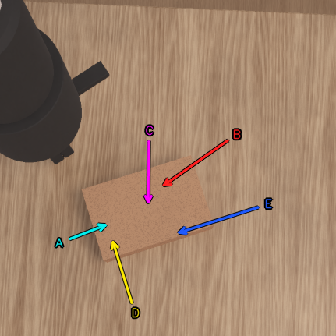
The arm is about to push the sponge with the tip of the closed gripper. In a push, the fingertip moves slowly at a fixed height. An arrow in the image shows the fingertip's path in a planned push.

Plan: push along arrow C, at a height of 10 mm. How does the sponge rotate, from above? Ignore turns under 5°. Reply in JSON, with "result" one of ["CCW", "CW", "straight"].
{"result": "straight"}
